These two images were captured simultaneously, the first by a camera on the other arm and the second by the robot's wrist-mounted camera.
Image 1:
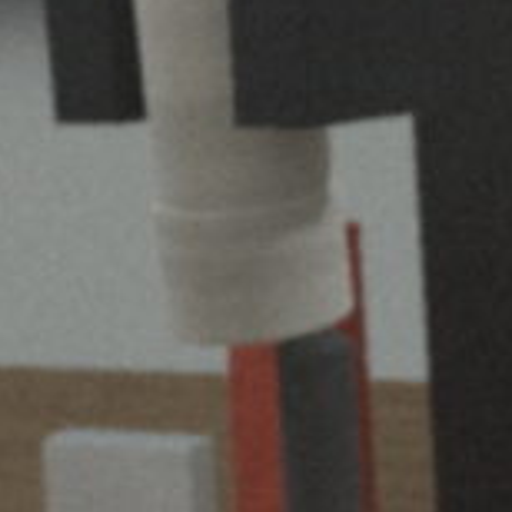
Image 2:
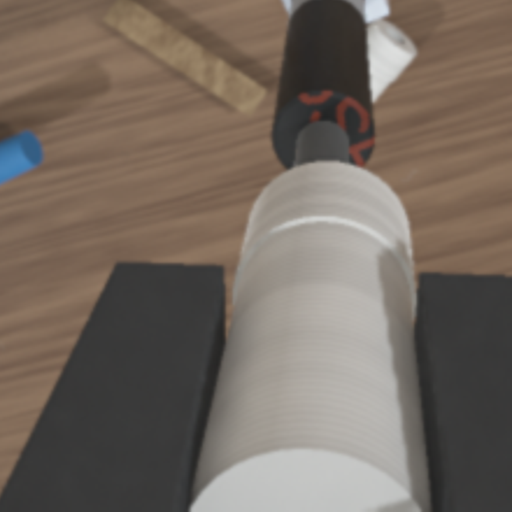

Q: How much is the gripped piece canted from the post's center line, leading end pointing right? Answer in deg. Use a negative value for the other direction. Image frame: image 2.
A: 1
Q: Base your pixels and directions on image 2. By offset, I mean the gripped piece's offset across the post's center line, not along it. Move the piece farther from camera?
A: Yes
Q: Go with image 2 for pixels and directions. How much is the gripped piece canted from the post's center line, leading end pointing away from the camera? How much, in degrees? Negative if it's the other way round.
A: 5
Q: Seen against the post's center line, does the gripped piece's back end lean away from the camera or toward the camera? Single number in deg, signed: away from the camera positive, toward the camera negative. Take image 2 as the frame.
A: -5
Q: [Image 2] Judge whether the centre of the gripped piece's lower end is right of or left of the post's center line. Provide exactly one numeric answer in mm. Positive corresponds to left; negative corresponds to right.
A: -1.0
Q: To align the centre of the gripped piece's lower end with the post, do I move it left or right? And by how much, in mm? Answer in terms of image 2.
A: Left, 1.0 mm
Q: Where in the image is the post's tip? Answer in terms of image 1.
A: (313, 332)
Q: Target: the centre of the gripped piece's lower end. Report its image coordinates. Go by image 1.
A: (259, 318)
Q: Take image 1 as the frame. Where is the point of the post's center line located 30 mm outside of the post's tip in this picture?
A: (294, 13)
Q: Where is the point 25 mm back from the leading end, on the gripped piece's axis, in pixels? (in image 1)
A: (230, 49)
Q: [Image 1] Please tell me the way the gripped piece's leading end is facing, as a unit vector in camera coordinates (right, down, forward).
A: [0.10, 0.99, 0.04]
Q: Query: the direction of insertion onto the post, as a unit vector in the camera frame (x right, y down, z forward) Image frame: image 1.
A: [0.06, 1.00, -0.04]
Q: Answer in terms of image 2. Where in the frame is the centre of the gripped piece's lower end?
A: (328, 235)
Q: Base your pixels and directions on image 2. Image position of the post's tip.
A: (318, 267)
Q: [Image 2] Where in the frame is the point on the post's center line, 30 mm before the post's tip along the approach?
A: (309, 508)
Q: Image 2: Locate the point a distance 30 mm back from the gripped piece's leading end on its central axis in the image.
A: (314, 446)
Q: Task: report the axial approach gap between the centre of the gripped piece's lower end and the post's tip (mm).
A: 2.3 mm
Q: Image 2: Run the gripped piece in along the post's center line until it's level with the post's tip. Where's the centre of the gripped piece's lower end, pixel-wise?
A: (328, 222)
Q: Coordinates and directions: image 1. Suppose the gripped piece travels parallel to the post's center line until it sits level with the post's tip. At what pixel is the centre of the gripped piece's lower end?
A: (261, 343)
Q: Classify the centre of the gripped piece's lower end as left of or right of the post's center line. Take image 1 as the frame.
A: Left
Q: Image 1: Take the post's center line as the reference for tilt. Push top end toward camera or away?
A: away
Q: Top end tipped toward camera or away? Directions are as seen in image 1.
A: toward
